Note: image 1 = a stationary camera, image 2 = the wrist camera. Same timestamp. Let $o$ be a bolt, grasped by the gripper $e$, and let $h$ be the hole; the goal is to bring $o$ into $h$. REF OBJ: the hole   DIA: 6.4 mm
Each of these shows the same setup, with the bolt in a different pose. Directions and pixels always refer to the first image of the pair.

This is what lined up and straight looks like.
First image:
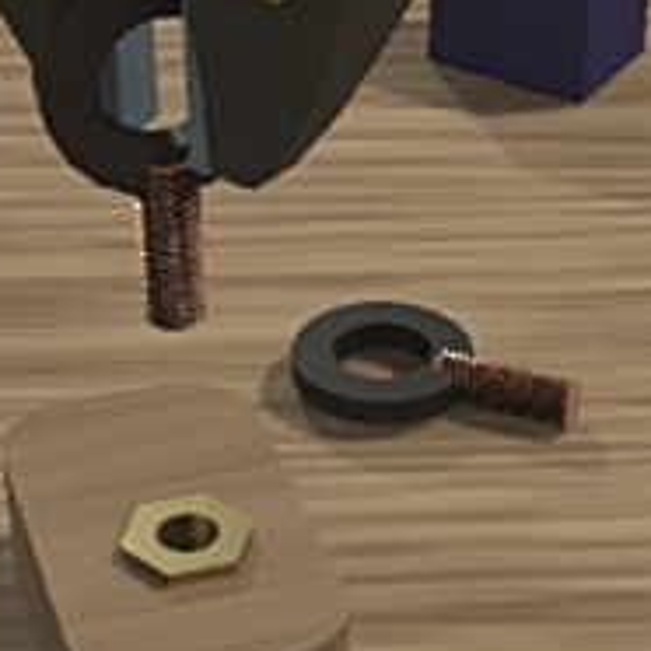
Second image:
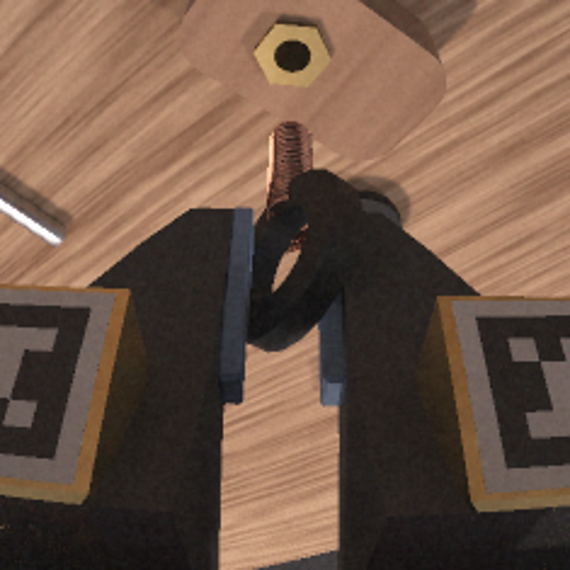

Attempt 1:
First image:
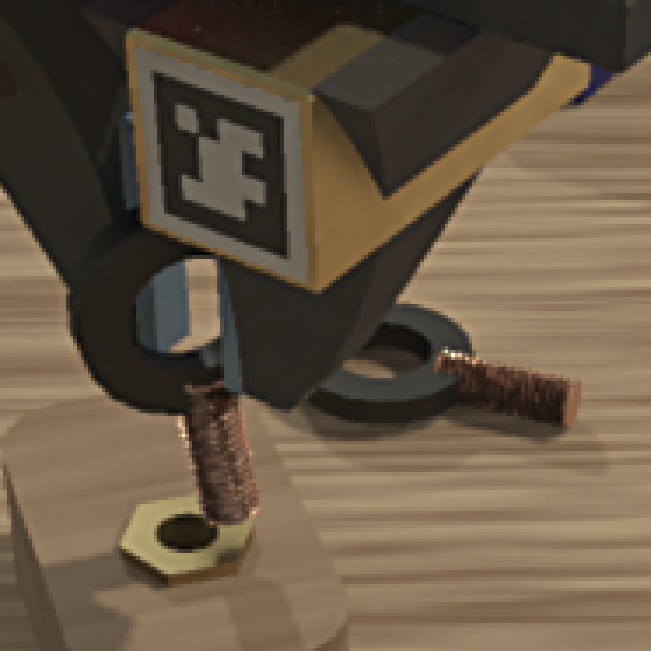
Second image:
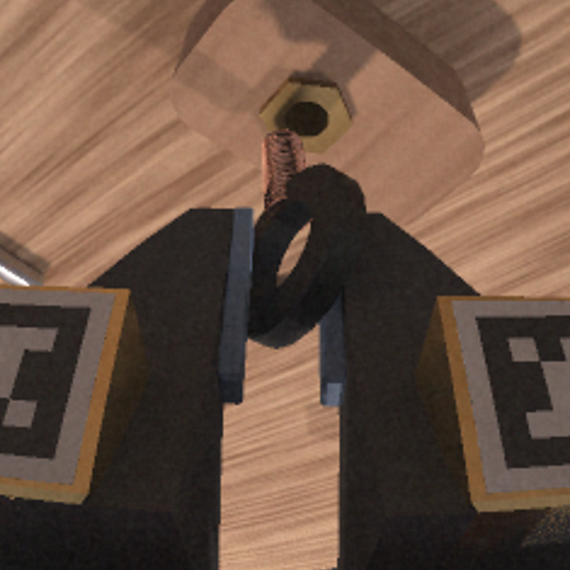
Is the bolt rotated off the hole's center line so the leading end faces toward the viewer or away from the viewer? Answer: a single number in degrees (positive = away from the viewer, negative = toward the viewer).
3

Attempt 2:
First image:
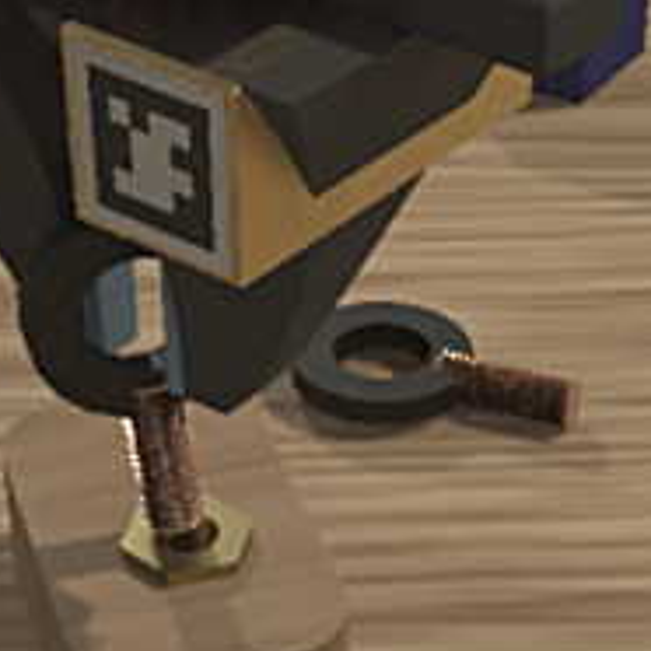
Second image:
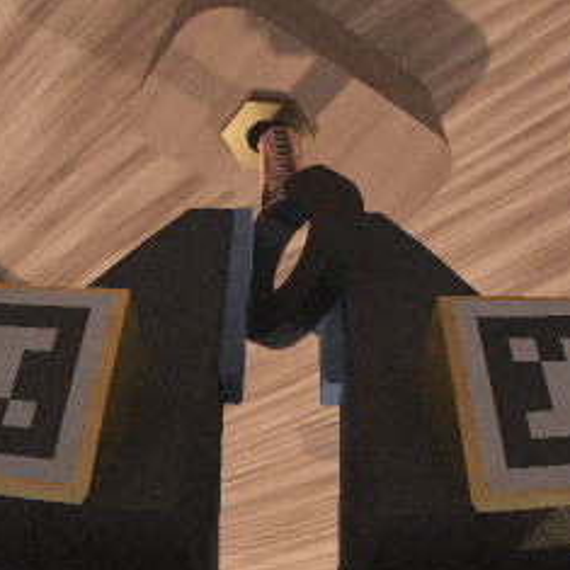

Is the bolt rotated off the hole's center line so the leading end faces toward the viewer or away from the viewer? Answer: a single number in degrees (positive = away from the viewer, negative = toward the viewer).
-1

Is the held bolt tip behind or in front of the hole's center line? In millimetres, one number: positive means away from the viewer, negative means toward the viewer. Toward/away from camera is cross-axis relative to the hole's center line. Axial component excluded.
1.1

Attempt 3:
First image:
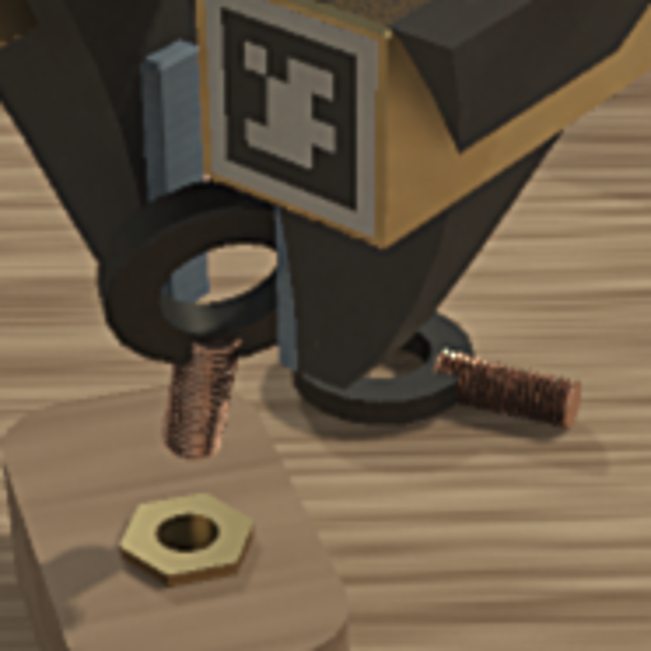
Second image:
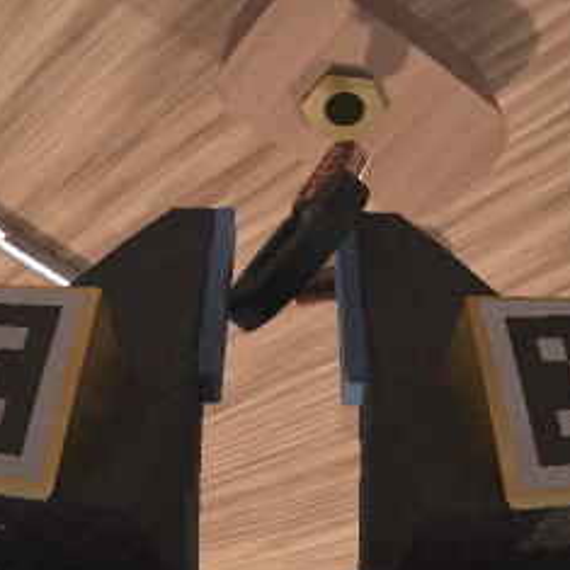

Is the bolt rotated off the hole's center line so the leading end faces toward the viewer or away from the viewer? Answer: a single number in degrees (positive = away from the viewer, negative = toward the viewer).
19

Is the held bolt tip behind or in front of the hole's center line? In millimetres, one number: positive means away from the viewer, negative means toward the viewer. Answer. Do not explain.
0.9
